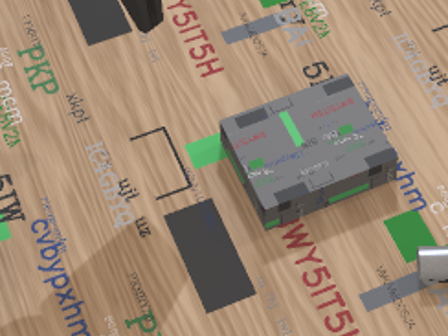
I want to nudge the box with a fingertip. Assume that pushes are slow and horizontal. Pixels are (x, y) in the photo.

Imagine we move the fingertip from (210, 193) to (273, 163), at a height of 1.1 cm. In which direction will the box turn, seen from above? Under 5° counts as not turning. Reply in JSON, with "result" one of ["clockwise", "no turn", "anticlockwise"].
{"result": "no turn"}
